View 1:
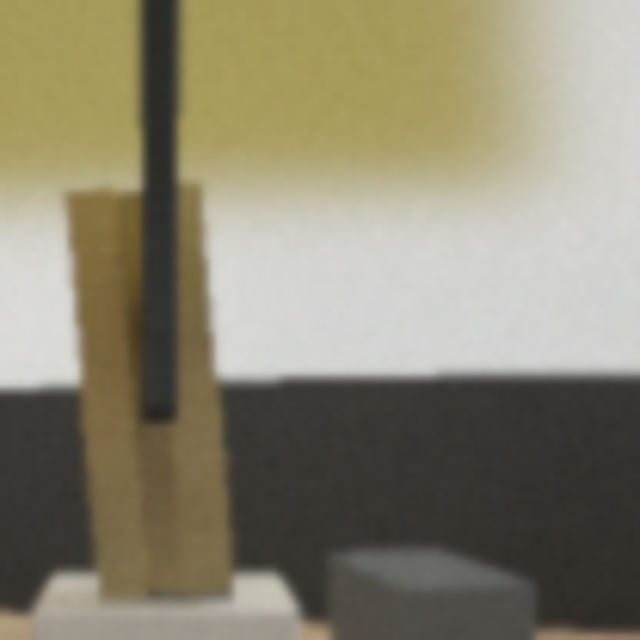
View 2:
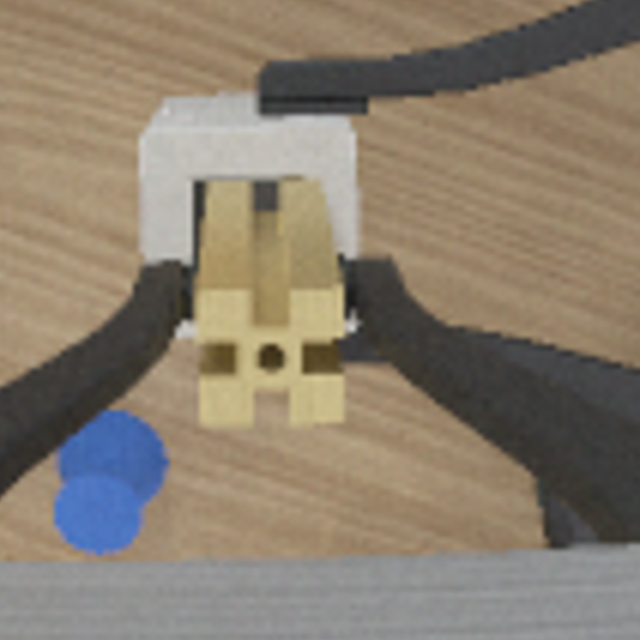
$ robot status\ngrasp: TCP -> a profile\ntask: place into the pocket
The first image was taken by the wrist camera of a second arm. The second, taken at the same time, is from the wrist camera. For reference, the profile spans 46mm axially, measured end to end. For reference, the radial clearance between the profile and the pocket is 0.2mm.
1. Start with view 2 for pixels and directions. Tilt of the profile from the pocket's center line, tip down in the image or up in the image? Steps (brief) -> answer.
Tip at (266, 233)
30 mm back along its center line: (269, 308)
If it were straight, that would be at (267, 287)
The difference has a component of 20.7 px down in the image
At about 8.55 px/mm, that's 20.7 / 8.55 = 2.4 mm
Its rear end leans asin(2.4 / 30) = 5° that way, so its tip points up in the image
=> up
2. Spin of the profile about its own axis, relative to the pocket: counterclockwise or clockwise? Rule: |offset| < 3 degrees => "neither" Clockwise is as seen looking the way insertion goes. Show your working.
Across its tip, its midline runs from (210, 235) to (321, 232)
Matched to the pocket, that would run from (210, 235) to (321, 232)
So it's rolled about 0°
=> neither
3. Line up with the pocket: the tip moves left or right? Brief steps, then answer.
Tip at (266, 233), pocket at (250, 233)
Gap along the axis ≈ 0.8 mm
Pushed straight in, it lands at (266, 232)
Its miss has a component of 15.8 px right
Scale that way ≈ 7.42 px/mm
Offset = 15.8 / 7.42 = 2.1 mm
=> left
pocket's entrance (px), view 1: (166, 591)
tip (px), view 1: (166, 586)
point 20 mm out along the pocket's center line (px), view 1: (166, 421)
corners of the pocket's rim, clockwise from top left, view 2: (191, 178), (306, 176), (307, 287), (195, 289)
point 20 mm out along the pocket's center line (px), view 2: (248, 266)
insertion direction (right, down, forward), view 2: [0.01, -0.22, 0.98]
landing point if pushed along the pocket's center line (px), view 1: (166, 593)
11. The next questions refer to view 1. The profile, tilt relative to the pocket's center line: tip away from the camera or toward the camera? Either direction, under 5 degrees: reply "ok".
ok
